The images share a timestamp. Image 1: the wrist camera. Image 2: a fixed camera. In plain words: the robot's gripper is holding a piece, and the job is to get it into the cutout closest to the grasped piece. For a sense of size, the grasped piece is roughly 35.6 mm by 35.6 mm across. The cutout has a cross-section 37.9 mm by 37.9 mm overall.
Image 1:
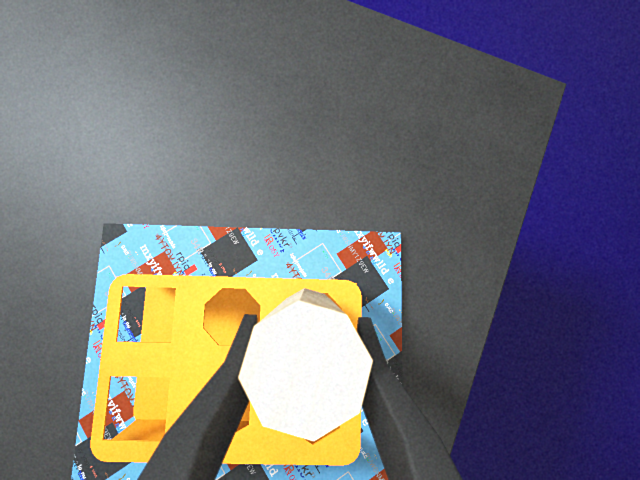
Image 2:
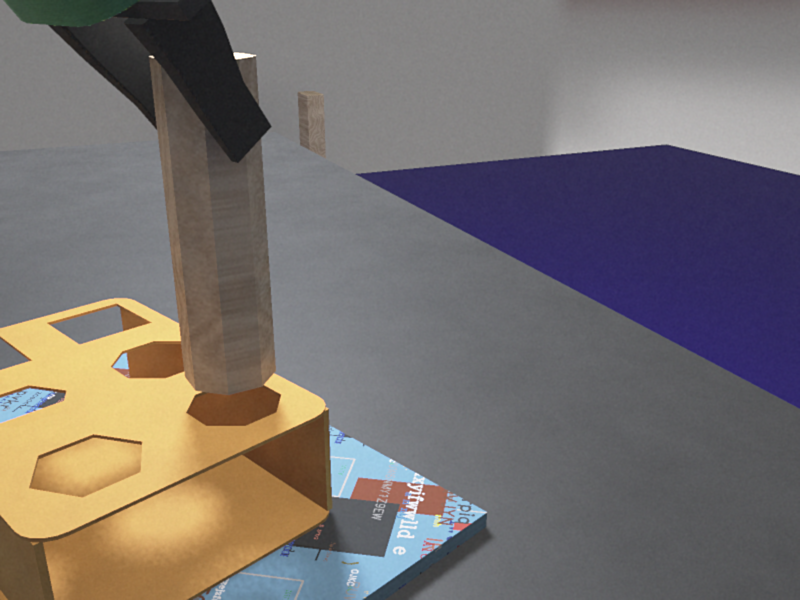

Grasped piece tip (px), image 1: [307, 315]
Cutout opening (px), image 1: [316, 318]
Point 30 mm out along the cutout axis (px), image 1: [317, 324]
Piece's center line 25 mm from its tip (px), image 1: [307, 320]
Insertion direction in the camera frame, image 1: [-0.02, 0.14, 0.99]
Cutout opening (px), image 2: [234, 403]
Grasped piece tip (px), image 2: [230, 373]
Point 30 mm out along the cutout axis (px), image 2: [229, 339]
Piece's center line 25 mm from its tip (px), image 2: [226, 320]
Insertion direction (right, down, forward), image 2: [0.00, 0.93, 0.37]
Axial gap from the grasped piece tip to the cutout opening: 10.4 mm
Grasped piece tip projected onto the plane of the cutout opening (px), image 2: [232, 395]
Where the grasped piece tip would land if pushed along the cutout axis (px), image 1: [307, 313]
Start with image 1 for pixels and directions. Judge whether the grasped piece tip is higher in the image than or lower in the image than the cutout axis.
Higher
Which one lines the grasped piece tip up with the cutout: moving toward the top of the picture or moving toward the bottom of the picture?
Down
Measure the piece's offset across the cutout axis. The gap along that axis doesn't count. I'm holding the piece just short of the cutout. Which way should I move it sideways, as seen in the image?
Right.
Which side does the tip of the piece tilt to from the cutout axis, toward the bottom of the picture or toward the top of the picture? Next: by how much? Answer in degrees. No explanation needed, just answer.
0°
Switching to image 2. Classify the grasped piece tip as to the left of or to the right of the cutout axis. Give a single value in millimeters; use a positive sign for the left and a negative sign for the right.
0.6
